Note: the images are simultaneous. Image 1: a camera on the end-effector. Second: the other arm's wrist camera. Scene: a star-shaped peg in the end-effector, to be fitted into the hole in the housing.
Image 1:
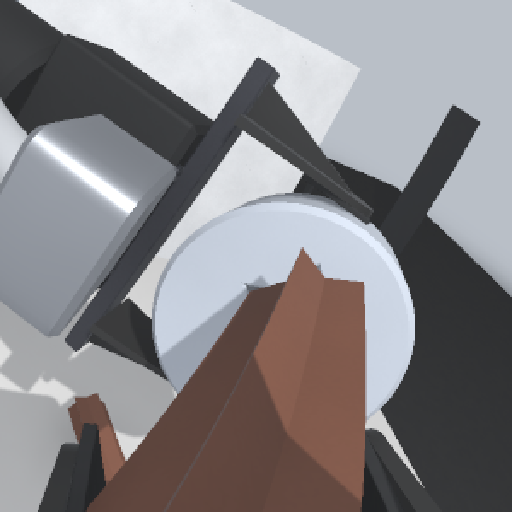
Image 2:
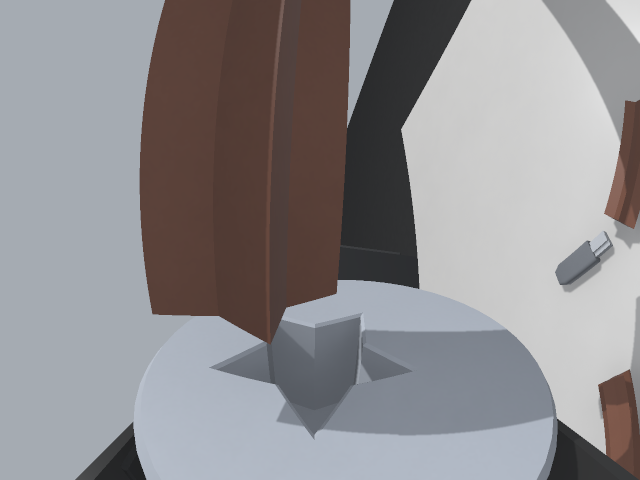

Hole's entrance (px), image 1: (295,324)
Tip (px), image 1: (307,304)
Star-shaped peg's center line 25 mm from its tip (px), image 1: (292,356)
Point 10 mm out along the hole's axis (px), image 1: (289,339)
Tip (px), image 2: (243,293)
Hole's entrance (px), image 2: (314,353)
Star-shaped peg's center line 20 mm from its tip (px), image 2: (244,145)
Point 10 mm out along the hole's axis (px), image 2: (315,300)
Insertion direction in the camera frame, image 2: [-0.01, 0.97, 0.24]
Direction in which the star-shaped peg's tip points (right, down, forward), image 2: [-0.05, 0.98, 0.21]
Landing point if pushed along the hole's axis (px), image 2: (252,360)
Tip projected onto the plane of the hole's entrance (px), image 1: (312,288)
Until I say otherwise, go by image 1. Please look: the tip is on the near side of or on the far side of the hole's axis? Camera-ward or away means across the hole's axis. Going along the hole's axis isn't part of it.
Near side
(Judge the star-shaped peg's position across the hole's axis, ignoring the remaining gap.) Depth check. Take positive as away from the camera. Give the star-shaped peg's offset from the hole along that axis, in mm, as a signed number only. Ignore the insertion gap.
-10
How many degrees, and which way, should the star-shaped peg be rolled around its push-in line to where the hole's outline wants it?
25° clockwise.
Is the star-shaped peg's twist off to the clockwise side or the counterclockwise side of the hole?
counterclockwise
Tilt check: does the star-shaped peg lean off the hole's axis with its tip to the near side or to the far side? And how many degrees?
3° to the near side
